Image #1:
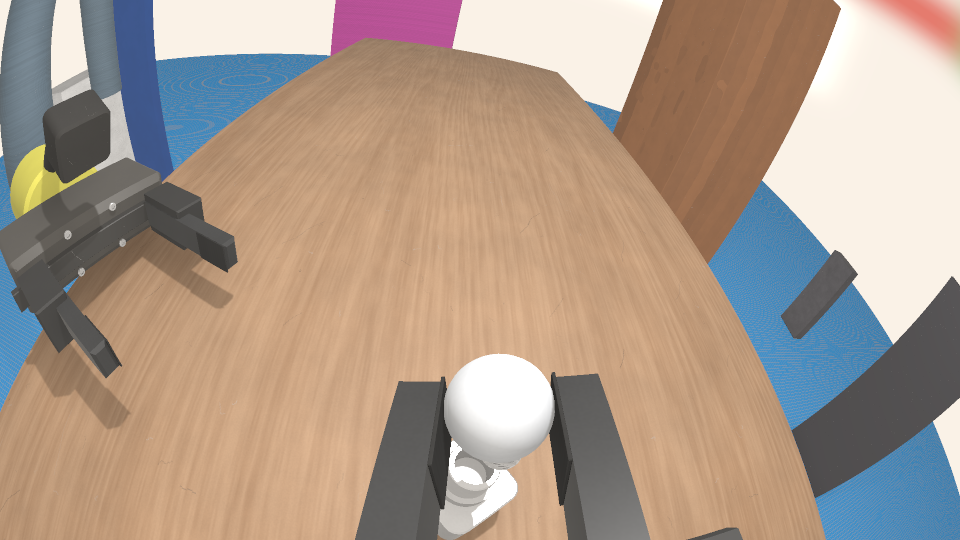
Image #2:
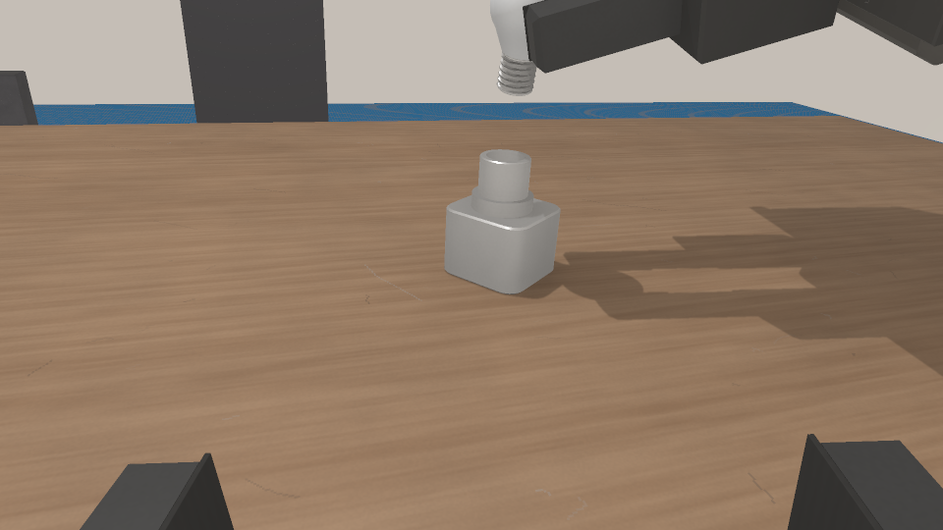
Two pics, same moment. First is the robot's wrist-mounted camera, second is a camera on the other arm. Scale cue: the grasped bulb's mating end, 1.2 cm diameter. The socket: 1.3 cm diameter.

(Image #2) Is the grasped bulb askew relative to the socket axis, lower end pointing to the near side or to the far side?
Far side

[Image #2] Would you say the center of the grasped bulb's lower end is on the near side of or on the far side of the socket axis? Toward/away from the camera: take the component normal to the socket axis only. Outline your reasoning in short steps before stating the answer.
Image #2: lower end at x=514, y=88, socket at x=505, y=155
Image #1: lower end at x=501, y=450, socket at x=474, y=465
Let g be the gap along the axis, d the offset away from image #2's camera, and s the offset to the right in image #2
s ≈ 1.1 mm
In image #2 it looks 21.5 mm out along the axis: 0.97 g + 0.26 d = 21.5
In image #1 it looks 3.6 mm across the axis (right is positive): 0.98 d + 0.22 s = 3.6
Solving: g = 21.2 mm, d = 3.4 mm
=> Far side

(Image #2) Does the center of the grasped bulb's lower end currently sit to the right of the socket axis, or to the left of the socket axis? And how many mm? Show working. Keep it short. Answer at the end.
Lower end at x=514, y=88, socket at x=505, y=155
Gap along the axis ≈ 21.4 mm
Pushed straight in, it lands at x=509, y=153
Its miss has a component of 3.3 px right
Scale that way ≈ 3.0 px/mm
Offset = 3.3 / 3.0 = 1.1 mm
=> 1.1 mm right

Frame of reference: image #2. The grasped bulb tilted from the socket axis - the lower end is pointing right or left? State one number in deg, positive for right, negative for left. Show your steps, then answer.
Lower end at x=514, y=88
20 mm back along its center line: x=525, y=26
If it were straight, that would be at x=519, y=21
The difference has a component of 5.6 px right
At about 3.29 px/mm, that's 5.6 / 3.29 = 1.7 mm
Its rear end leans asin(1.7 / 20) = 5° that way, so its lower end points left
=> -5
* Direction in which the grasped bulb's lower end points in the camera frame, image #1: [0.06, 0.74, 0.67]
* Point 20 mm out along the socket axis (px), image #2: x=510, y=94
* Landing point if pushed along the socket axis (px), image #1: x=483, y=472

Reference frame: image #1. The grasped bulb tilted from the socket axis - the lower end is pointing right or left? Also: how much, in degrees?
16° right

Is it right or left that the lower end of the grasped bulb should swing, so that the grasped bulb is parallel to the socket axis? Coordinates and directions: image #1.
Left

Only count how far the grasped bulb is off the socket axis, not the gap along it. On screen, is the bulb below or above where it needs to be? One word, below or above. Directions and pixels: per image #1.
below

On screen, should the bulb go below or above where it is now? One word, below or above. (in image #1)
above
